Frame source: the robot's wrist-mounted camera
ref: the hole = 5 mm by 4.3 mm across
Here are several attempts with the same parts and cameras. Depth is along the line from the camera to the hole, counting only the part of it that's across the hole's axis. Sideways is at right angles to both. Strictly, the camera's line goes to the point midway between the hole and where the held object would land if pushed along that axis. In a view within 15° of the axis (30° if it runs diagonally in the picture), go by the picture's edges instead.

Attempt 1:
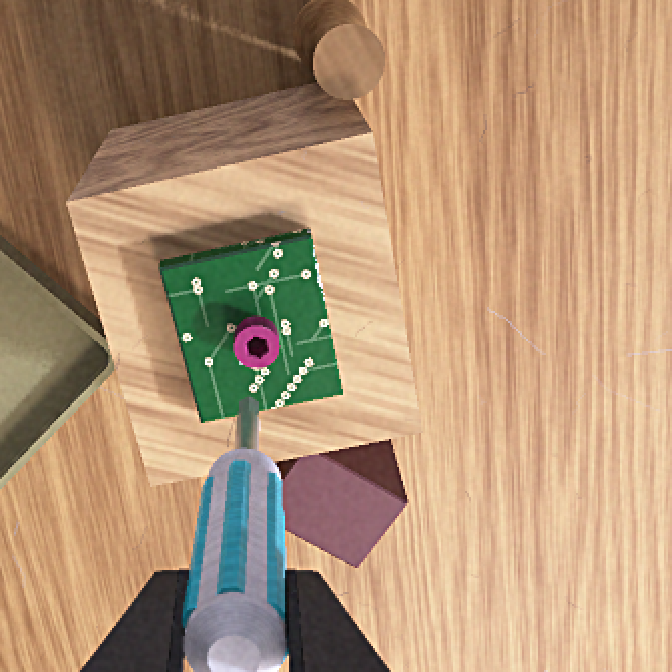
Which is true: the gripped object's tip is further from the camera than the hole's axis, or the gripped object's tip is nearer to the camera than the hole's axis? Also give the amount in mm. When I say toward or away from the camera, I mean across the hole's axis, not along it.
Further, 3 mm

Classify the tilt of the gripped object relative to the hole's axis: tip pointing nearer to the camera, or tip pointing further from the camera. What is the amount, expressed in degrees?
Further, 6°

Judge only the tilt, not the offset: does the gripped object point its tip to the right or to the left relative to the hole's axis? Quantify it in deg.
Right, 1°

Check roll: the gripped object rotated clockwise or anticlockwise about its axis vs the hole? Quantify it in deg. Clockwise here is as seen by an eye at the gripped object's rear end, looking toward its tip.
Clockwise, 15°

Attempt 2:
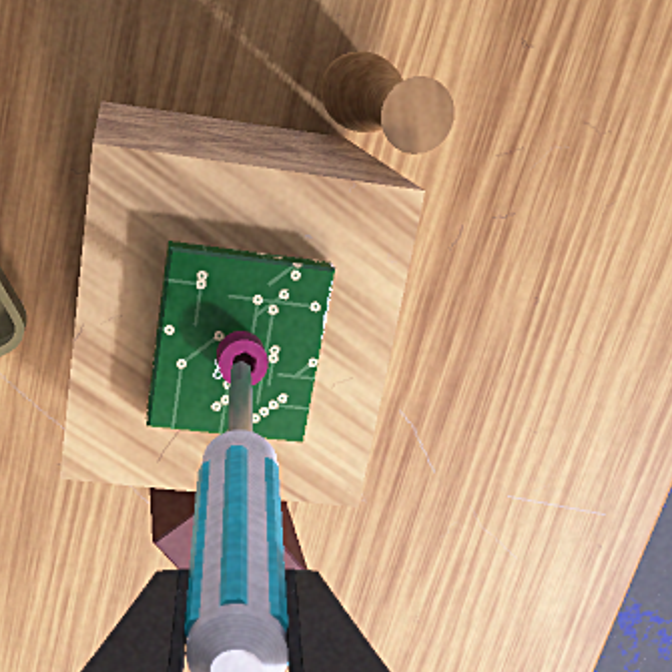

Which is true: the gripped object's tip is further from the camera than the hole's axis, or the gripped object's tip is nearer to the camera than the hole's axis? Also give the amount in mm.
Nearer, 1 mm

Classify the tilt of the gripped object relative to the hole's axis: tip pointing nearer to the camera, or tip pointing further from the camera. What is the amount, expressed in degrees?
Nearer, 1°

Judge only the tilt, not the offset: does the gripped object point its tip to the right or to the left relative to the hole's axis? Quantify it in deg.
Right, 7°

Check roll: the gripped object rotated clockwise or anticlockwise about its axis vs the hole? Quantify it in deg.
Anticlockwise, 5°

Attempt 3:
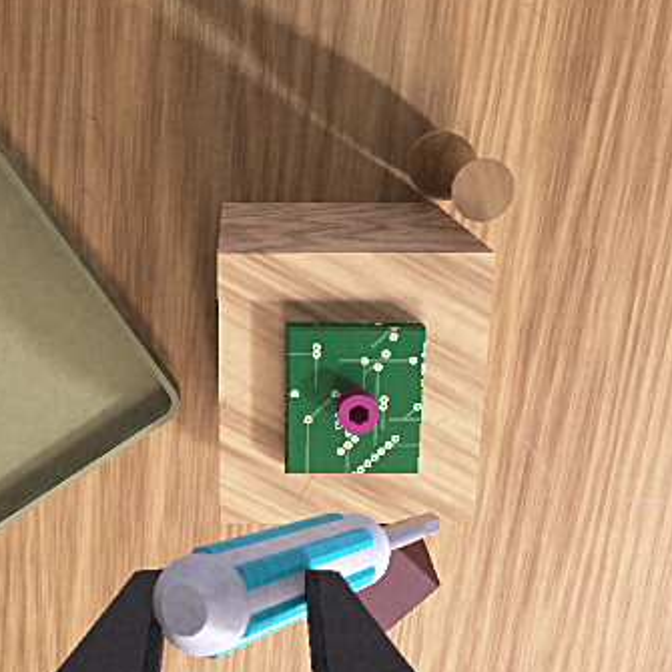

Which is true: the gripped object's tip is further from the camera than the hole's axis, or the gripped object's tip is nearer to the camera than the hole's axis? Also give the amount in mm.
Further, 5 mm

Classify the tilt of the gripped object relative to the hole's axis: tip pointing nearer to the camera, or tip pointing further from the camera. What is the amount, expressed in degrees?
Further, 26°

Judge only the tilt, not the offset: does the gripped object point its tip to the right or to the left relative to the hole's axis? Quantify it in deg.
Right, 19°

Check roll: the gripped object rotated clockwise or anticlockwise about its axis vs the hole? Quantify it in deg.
Anticlockwise, 1°

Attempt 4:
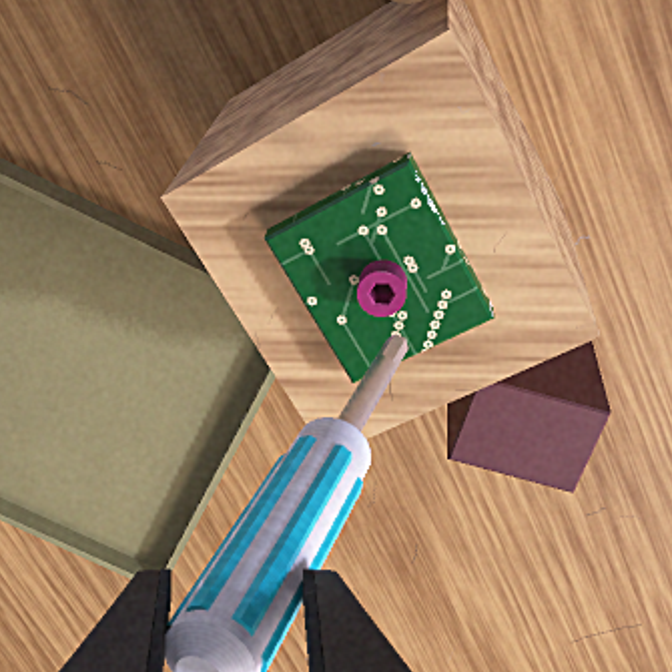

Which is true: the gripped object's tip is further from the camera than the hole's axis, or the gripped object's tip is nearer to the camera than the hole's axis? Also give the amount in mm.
Further, 1 mm

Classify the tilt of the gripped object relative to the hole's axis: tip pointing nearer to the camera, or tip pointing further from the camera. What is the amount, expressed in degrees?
Nearer, 1°

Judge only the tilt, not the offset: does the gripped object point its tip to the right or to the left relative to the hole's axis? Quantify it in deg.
Right, 12°

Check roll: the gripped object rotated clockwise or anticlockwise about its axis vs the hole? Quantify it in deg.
Clockwise, 16°

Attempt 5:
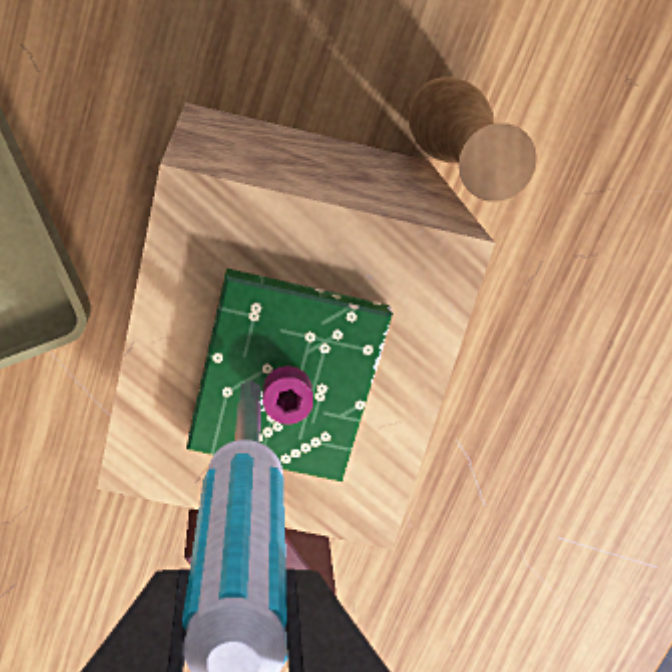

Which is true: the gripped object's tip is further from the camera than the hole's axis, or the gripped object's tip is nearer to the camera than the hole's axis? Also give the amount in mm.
Nearer, 3 mm

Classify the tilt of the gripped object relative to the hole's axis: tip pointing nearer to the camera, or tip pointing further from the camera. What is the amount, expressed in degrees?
Further, 2°

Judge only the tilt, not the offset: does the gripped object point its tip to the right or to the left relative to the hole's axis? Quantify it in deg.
Right, 1°

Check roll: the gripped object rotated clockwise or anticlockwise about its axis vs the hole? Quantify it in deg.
Anticlockwise, 8°

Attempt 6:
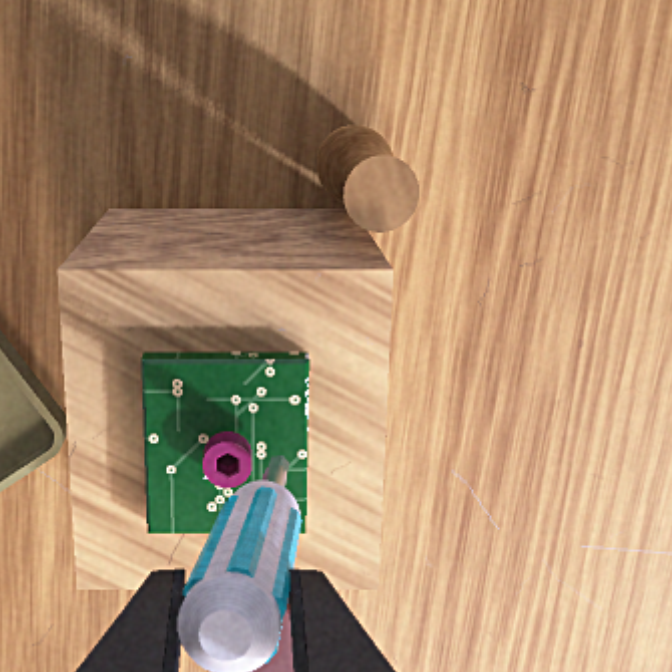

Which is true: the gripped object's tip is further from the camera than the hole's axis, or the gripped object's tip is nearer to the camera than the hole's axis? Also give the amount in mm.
0 mm

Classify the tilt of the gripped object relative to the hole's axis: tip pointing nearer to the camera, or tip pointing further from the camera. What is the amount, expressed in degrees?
Further, 9°

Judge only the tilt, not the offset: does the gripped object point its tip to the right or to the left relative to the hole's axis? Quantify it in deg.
Right, 5°

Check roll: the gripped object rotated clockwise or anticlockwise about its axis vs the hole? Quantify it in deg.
Clockwise, 18°

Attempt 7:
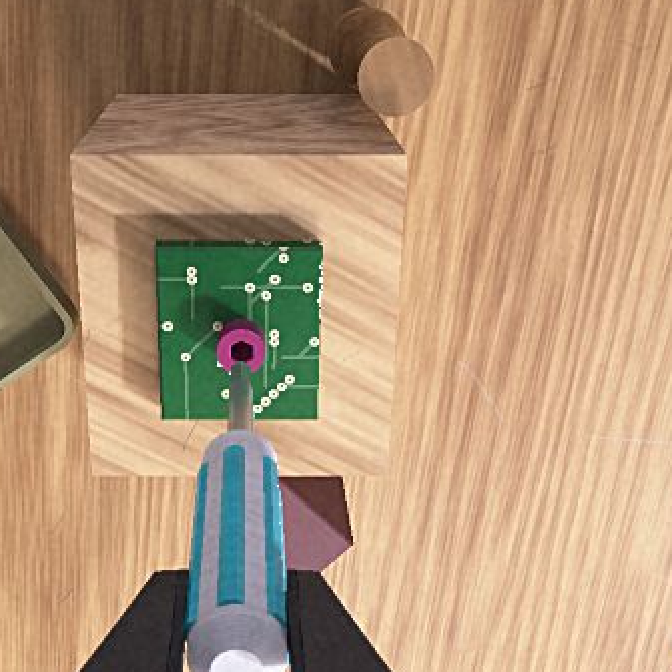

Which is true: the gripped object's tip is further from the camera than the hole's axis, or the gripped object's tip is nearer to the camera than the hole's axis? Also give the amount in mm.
0 mm

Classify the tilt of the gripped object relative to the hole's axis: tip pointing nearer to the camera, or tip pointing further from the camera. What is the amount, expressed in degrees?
0°

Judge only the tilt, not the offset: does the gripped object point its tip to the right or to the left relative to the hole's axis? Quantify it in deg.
0°

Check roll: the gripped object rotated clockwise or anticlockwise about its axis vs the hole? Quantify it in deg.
0°

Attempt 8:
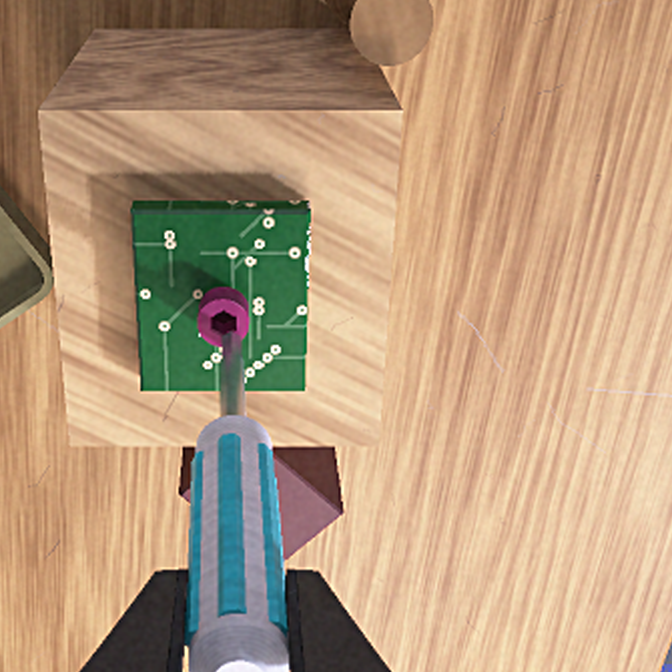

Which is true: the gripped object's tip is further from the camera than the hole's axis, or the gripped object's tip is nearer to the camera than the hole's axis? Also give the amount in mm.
Further, 3 mm

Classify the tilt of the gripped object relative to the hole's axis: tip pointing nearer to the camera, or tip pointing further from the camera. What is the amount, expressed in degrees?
0°

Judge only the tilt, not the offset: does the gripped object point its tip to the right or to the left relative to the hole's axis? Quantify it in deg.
Left, 1°

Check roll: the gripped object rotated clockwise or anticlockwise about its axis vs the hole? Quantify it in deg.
0°
